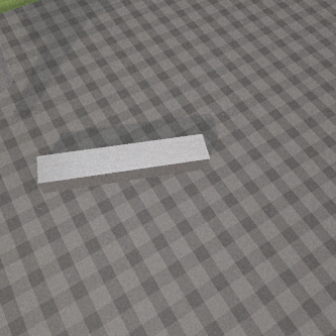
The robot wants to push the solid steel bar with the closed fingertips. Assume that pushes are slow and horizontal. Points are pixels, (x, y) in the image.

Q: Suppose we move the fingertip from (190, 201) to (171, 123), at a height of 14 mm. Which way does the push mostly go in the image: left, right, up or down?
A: up

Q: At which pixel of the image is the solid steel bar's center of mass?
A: (123, 163)

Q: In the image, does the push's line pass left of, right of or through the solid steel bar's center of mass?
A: Right of it

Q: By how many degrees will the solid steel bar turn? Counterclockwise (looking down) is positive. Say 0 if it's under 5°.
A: 32
